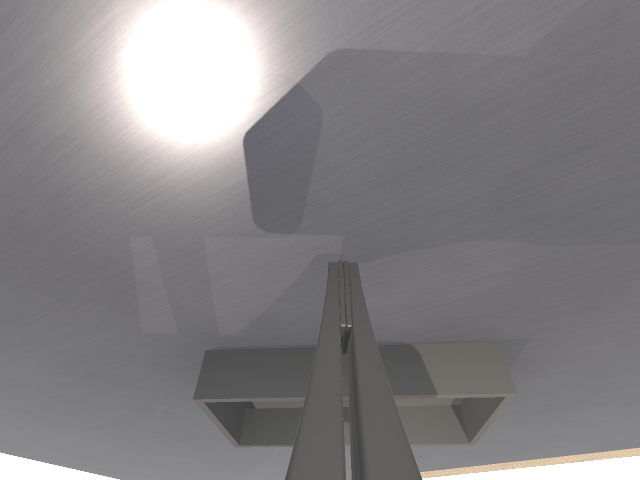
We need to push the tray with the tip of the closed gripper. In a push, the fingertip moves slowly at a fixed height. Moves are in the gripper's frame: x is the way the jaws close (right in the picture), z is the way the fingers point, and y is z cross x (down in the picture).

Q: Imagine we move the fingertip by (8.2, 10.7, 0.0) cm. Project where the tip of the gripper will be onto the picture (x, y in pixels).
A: (470, 400)

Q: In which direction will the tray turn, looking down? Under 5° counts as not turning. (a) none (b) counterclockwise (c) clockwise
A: c

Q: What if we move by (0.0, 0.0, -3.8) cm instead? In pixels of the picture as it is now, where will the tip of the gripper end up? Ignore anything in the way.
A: (345, 389)

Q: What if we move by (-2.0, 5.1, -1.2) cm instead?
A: (285, 372)

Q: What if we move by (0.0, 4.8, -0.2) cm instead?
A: (332, 349)

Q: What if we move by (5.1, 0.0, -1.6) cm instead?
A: (503, 321)

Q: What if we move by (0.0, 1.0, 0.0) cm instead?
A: (338, 293)
